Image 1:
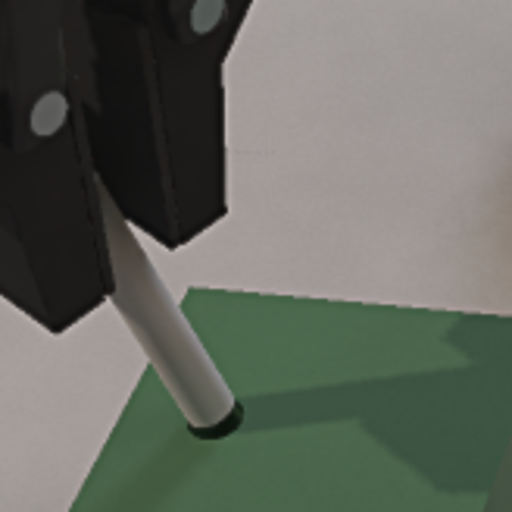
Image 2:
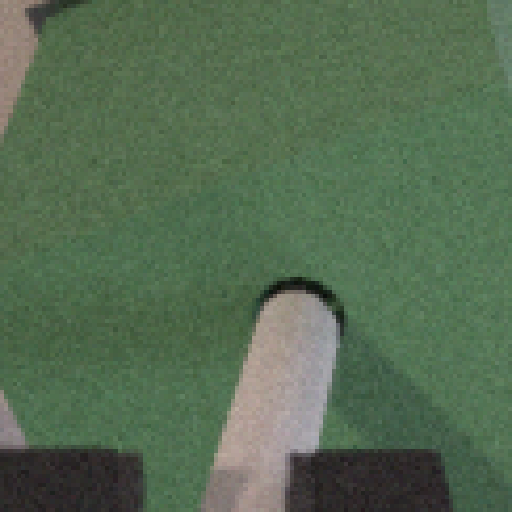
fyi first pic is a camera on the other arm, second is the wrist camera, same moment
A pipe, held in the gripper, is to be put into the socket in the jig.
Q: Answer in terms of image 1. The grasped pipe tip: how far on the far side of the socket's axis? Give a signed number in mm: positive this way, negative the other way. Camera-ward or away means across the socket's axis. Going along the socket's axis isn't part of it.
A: +0.1
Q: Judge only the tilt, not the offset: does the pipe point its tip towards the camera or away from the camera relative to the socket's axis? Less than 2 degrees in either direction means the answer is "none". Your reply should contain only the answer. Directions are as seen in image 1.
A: towards
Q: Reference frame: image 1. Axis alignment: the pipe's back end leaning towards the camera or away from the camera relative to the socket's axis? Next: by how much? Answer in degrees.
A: away, 7 degrees
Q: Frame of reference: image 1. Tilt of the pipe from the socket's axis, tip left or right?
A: right
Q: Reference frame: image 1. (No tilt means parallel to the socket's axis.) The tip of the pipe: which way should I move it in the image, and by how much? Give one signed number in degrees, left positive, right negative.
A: 10°
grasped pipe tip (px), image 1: x=210, y=408
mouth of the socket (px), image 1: x=215, y=418
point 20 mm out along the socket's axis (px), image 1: x=175, y=304
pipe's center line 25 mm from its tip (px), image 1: x=119, y=263
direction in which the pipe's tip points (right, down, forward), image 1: [0.39, 0.63, 0.68]
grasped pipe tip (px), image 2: x=297, y=332
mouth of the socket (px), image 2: x=298, y=320
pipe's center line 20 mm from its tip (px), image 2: x=262, y=473
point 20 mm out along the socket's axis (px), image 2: x=291, y=511
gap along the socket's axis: 1.8 mm
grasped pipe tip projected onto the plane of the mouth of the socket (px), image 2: x=298, y=318
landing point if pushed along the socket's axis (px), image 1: x=214, y=418
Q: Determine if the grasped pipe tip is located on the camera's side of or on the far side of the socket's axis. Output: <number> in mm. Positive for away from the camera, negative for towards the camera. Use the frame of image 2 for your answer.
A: -0.2
